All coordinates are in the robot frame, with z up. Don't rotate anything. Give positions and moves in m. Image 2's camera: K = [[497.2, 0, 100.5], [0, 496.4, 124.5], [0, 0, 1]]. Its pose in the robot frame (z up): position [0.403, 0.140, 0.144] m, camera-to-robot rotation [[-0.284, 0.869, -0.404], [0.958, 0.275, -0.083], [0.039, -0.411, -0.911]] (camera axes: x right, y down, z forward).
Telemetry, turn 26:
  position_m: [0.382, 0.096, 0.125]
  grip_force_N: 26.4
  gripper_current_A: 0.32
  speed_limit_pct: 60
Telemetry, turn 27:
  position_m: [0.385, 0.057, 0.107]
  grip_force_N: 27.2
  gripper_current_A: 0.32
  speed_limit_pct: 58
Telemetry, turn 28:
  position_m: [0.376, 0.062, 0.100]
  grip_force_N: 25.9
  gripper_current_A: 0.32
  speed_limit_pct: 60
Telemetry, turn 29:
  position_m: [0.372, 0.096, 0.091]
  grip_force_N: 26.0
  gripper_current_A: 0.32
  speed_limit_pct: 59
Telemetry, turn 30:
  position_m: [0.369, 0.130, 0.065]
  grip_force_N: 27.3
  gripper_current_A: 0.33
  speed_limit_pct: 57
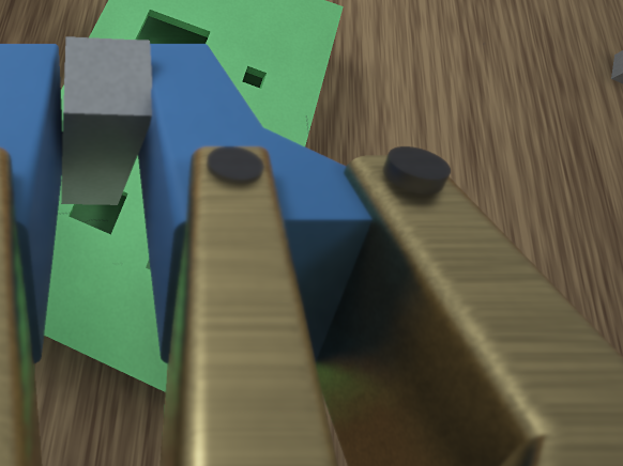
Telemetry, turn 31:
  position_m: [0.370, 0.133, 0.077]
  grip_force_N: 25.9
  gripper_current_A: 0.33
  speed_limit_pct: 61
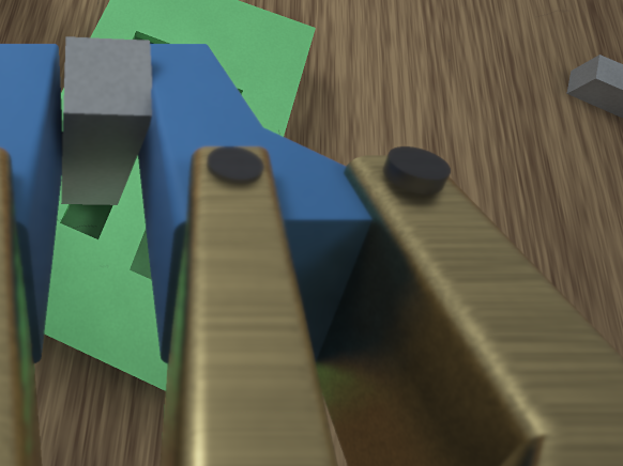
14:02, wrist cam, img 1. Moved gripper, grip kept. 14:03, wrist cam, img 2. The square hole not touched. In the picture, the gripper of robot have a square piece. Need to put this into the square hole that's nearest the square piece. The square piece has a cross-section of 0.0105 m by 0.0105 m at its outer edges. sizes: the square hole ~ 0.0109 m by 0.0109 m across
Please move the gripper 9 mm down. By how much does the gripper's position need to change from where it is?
[0.000, 0.000, -0.009]
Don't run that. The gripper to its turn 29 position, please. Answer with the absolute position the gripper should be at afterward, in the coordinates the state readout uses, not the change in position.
[0.372, 0.096, 0.091]
